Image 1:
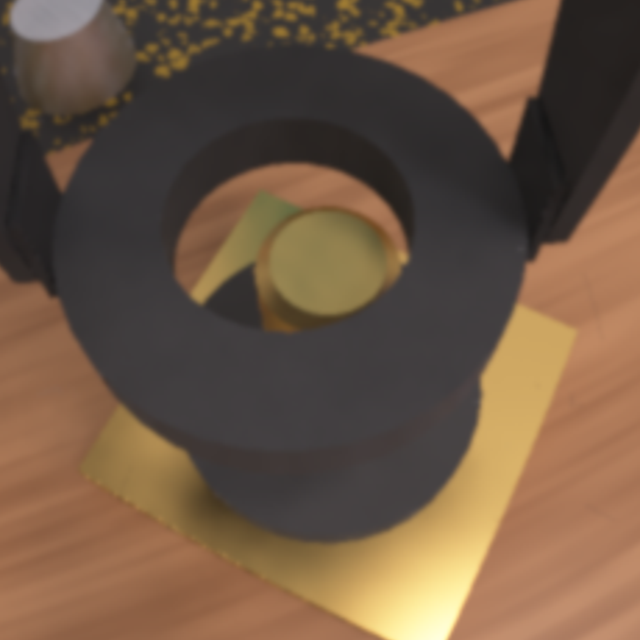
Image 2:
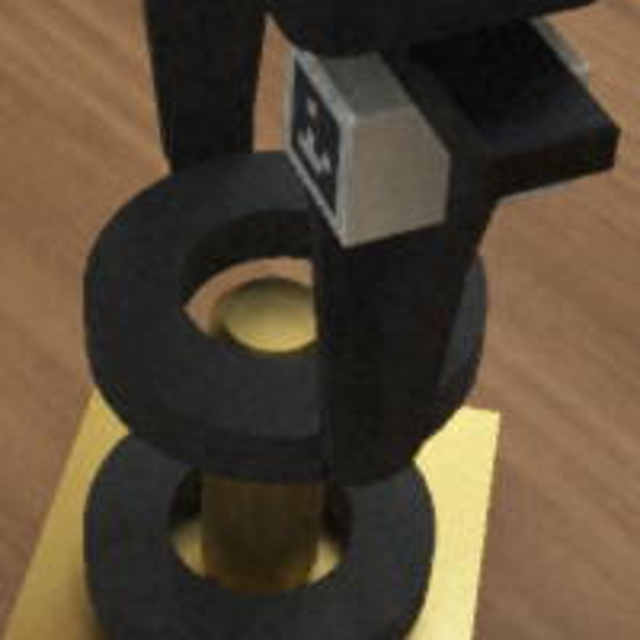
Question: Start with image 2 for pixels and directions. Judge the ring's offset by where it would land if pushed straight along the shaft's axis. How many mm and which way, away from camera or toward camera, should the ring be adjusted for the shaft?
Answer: 4.5 mm away from the camera.
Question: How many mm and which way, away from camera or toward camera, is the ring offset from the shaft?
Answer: 4.5 mm toward the camera.
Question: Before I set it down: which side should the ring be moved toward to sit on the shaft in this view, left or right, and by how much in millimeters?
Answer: Left, 1.7 millimeters
